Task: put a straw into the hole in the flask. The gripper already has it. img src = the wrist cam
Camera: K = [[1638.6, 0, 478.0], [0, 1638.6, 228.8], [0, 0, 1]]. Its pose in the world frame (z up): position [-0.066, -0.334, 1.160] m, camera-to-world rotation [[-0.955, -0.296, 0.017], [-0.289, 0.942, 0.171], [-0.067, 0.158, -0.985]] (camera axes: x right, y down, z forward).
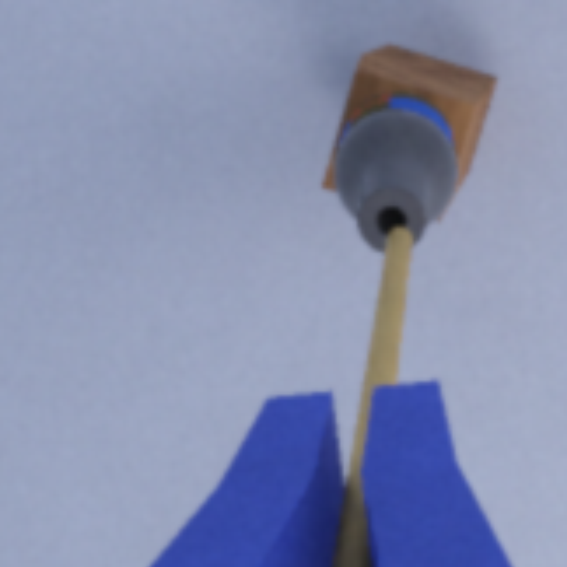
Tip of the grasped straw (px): (400, 240)
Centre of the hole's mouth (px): (391, 221)
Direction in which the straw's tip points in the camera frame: [-0.01, -0.24, 0.97]
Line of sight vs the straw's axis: 14.6 deg
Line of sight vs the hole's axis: 10.6 deg
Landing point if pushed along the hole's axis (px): (400, 229)
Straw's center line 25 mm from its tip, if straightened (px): (398, 270)

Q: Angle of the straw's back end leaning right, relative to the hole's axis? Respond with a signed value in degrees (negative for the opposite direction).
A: -1.4

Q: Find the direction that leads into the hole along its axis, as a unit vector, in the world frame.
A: [0.11, 0.00, -0.99]

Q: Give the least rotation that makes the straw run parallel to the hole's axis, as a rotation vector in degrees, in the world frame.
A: [3, 0, 0]

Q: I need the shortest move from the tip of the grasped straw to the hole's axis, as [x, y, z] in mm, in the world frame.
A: [2.0, -1.0, 0.2]

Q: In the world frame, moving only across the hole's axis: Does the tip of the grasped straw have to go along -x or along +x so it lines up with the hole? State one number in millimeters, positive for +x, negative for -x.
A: 2.0

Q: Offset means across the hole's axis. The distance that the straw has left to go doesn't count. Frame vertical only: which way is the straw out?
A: Toward the bottom

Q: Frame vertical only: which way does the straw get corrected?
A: Toward the top
